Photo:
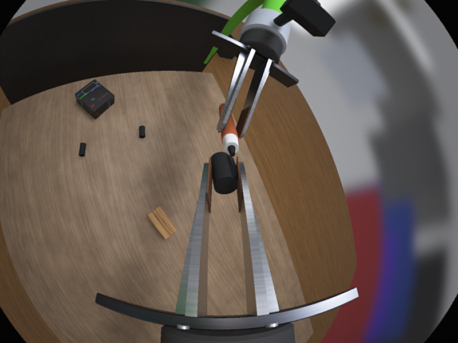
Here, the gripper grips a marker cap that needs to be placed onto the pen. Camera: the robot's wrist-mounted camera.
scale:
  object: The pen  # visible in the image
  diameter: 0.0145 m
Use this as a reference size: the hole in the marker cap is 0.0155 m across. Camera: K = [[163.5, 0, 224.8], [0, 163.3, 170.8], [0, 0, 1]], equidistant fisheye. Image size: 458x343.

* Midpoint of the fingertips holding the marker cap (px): [223, 167]
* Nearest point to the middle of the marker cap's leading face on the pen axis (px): [232, 156]
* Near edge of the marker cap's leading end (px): [218, 151]
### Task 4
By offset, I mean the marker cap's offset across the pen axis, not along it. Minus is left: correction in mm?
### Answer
10.9 mm
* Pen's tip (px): [232, 154]
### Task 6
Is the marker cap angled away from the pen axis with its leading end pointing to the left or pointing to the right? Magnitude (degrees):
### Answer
Left, 6°
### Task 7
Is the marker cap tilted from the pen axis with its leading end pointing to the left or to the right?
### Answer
Left
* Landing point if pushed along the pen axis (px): [220, 158]
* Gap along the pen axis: 2.6 mm
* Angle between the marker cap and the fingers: 9°
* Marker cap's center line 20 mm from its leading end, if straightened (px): [221, 176]
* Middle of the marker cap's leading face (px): [220, 160]
